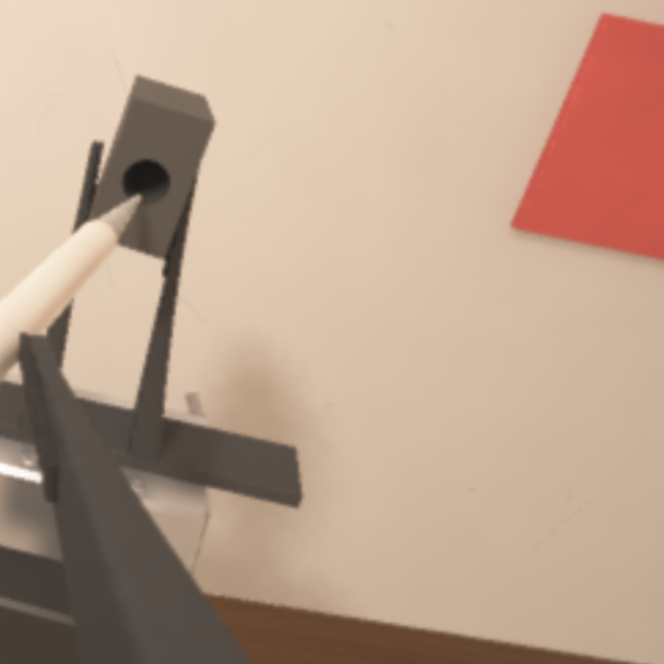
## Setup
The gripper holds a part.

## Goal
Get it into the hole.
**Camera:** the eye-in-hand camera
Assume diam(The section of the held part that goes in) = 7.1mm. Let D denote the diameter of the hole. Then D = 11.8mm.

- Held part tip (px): (138, 197)
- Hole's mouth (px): (146, 182)
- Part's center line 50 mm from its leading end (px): (83, 253)

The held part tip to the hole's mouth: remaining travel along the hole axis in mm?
Can't tell exactly when looking along the axis: roughly 0 to 21 mm. A look from the side would settle it.
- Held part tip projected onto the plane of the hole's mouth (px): (138, 195)
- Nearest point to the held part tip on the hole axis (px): (146, 184)

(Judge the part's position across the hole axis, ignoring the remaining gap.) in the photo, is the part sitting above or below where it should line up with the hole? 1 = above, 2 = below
2

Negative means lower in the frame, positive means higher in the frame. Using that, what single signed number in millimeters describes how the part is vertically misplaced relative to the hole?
-3.4 mm

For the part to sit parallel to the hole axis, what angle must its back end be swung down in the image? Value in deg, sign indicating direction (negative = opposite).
1

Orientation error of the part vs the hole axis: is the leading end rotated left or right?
Right
